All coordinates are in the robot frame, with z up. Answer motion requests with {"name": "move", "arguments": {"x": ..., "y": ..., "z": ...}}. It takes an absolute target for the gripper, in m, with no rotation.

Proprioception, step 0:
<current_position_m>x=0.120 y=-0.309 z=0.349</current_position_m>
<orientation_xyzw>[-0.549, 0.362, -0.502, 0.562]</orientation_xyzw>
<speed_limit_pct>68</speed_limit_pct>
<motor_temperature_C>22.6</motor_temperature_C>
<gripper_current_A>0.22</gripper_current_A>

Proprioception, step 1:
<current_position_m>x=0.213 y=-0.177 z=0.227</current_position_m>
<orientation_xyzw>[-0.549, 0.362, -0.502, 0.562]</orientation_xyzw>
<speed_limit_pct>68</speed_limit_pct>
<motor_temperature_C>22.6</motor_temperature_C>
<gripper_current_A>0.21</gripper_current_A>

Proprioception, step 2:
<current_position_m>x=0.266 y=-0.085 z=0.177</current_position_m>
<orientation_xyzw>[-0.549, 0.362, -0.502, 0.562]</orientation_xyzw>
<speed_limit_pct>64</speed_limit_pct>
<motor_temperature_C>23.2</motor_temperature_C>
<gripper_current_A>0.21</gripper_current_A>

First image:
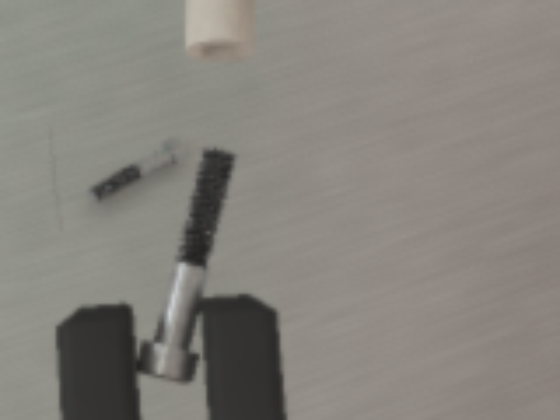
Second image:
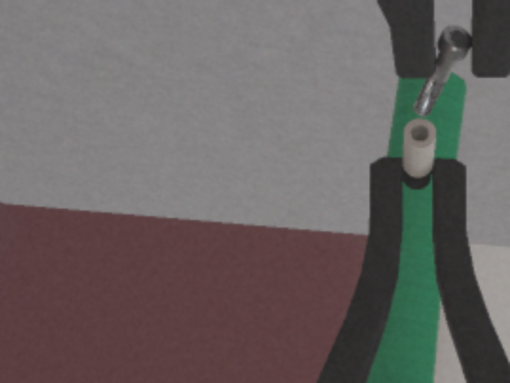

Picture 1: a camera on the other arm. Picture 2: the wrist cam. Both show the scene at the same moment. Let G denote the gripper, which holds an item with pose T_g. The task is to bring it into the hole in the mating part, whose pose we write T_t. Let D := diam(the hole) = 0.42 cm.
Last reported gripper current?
0.21 A
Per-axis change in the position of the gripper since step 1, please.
x=0.053 y=0.092 z=-0.050
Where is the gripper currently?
x=0.266 y=-0.085 z=0.177
